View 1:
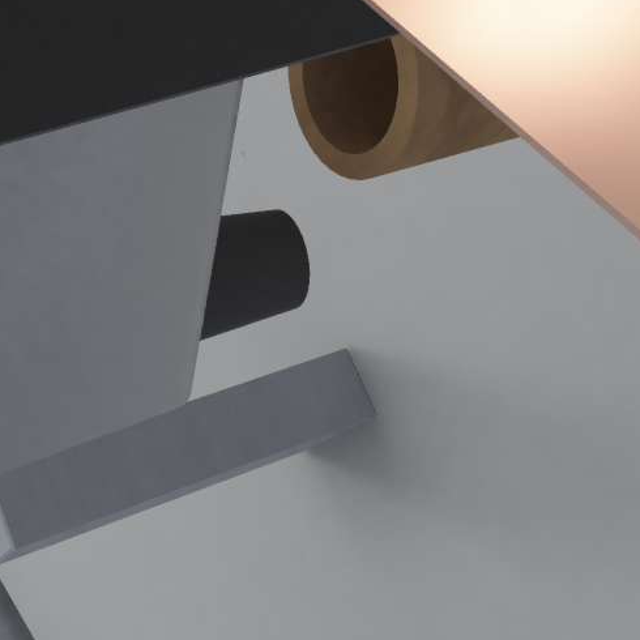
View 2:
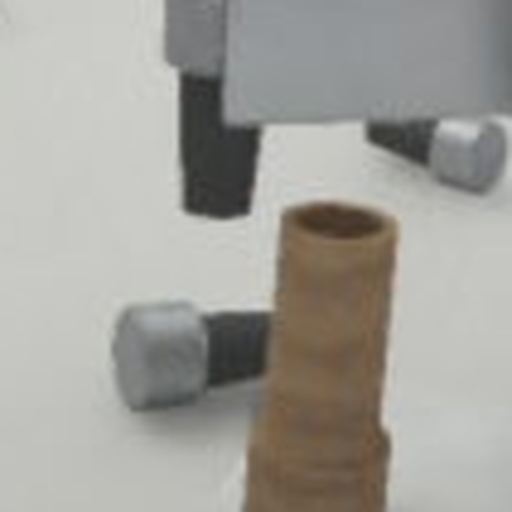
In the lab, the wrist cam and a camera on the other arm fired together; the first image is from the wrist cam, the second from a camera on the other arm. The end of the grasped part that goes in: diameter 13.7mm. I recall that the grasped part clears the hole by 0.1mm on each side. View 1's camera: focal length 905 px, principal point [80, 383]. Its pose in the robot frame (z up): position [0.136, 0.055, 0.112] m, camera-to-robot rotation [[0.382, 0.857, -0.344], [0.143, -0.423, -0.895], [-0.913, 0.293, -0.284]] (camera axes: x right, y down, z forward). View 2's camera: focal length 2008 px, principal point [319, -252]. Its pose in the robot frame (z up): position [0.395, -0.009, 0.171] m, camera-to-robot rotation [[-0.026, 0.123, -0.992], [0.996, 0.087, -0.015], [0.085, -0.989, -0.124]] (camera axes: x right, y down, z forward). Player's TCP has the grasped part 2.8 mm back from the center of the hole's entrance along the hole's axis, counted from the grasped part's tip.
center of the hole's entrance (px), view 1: [346, 78]
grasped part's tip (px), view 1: [283, 259]
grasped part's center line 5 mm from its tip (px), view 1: [241, 269]
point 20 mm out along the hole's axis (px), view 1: [151, 124]
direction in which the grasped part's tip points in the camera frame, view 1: [0.95, -0.23, 0.22]
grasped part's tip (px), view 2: [216, 209]
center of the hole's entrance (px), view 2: [339, 222]
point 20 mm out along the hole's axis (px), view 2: [350, 100]
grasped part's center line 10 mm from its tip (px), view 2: [219, 145]
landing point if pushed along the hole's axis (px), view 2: [215, 227]
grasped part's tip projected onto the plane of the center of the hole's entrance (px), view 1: [305, 253]
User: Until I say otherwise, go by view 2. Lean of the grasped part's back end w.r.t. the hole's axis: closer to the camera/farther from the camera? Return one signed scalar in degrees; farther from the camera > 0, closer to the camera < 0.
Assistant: 5
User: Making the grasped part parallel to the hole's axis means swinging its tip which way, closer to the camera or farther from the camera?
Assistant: farther
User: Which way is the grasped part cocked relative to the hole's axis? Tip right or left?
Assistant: right
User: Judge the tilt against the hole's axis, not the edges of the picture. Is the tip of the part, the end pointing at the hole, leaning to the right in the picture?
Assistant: Yes
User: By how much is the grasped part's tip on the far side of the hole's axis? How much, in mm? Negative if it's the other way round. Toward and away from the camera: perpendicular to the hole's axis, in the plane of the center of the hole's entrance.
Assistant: -6
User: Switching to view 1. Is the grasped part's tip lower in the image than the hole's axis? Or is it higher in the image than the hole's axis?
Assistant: lower
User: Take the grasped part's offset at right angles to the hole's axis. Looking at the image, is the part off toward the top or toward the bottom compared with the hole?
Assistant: It's off toward the bottom of the image.
